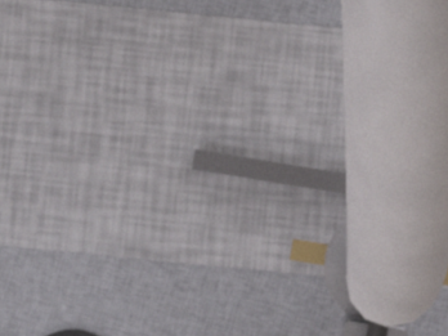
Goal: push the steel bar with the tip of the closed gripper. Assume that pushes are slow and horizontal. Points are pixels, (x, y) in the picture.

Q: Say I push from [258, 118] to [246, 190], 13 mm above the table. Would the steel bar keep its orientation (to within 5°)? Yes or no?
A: No
